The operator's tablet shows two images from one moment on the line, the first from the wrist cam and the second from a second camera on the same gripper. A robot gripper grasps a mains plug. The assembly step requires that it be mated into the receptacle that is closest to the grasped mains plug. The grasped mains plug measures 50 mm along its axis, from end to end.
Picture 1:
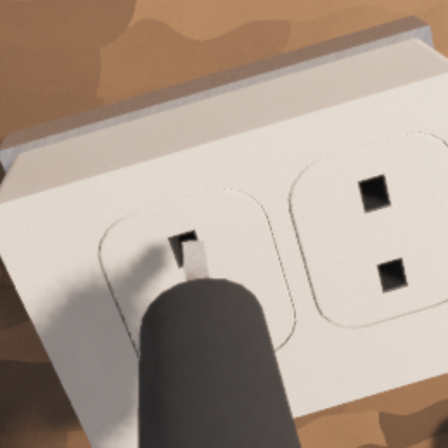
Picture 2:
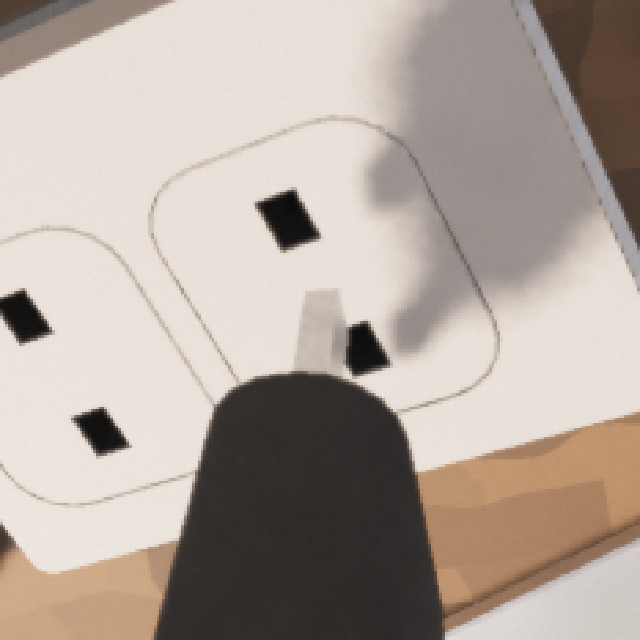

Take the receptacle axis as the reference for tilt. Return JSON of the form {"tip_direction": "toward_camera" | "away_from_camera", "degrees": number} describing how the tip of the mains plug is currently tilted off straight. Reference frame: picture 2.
{"tip_direction": "toward_camera", "degrees": 2.2}
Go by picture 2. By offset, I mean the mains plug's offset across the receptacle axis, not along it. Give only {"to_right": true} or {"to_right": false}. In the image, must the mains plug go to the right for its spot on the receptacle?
{"to_right": false}
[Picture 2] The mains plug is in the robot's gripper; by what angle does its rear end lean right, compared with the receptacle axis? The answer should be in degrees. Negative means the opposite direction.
-1.4
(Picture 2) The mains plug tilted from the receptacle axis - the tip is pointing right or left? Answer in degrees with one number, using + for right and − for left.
1.4
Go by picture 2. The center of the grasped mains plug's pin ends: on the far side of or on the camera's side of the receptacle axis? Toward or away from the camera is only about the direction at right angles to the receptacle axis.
Far side
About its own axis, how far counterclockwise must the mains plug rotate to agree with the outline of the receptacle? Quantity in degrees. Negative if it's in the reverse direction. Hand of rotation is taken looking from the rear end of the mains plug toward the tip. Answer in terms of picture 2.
15.2
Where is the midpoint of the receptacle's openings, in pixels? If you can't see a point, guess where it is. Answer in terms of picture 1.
(200, 289)
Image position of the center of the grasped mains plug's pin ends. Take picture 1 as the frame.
(194, 302)
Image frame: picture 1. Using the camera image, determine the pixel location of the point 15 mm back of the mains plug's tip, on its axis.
(201, 365)
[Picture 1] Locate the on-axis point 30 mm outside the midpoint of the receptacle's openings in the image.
(211, 421)
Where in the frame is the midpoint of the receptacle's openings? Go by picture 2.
(325, 286)
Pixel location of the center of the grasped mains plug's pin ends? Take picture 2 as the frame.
(343, 379)
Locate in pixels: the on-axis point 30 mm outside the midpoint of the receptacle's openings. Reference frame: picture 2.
(305, 485)
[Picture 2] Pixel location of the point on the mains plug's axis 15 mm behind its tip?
(333, 490)
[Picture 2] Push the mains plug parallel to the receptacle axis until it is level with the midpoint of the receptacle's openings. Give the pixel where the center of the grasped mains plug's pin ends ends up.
(346, 322)
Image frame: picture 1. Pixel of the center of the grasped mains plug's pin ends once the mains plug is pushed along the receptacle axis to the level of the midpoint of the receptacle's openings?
(192, 267)
